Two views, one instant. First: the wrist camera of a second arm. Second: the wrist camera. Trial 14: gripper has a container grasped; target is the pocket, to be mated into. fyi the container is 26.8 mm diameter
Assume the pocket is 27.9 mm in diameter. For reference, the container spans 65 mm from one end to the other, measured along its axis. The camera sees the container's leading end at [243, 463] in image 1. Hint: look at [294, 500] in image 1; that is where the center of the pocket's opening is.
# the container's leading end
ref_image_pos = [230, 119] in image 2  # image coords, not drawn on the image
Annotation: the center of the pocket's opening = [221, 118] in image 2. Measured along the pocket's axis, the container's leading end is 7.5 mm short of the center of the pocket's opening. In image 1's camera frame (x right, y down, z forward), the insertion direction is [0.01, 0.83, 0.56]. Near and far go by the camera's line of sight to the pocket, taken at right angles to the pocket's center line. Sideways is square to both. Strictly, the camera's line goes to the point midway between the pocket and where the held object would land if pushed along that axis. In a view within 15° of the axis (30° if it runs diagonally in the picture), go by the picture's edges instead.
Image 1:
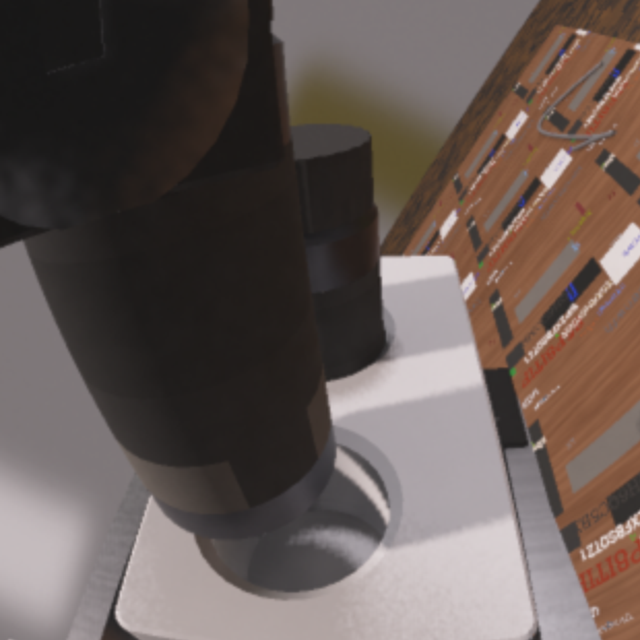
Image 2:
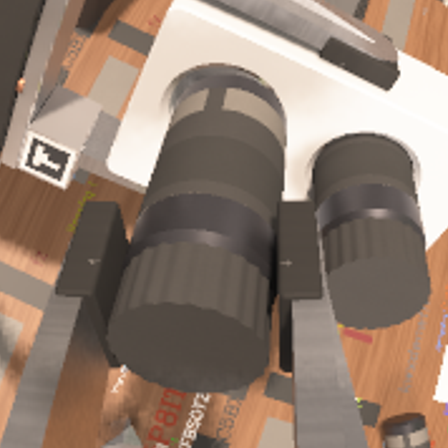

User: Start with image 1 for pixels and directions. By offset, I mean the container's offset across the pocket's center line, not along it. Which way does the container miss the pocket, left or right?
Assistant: left

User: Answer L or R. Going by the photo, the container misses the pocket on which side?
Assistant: L

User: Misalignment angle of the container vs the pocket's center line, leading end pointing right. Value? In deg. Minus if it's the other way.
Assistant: 0

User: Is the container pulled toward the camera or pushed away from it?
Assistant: pushed

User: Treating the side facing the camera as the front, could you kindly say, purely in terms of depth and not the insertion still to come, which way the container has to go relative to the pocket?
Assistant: Toward the front

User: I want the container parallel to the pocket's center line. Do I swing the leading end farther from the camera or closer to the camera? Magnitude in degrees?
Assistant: 0 deg

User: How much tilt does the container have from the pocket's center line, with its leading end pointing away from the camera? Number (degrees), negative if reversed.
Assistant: 0
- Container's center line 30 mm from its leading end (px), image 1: [177, 274]
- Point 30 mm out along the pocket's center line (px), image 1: [245, 339]
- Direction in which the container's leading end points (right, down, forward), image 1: [0.01, 0.83, 0.56]
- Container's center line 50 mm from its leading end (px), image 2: [199, 281]
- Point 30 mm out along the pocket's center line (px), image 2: [203, 197]
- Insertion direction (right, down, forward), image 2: [0.04, -0.56, 0.83]
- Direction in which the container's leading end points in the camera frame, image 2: [0.03, -0.55, 0.83]
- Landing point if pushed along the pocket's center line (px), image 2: [234, 102]
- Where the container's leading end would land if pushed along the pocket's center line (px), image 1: [256, 494]

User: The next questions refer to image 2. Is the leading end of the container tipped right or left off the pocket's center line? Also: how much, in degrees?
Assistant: 0 deg

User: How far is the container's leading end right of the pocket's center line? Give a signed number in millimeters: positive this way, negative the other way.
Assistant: 2.3

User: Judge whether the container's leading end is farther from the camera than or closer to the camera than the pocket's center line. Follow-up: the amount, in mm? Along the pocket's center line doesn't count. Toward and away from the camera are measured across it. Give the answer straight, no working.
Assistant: Closer, 5.6 mm

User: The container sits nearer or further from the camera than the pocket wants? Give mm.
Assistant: Nearer, 5.6 mm.
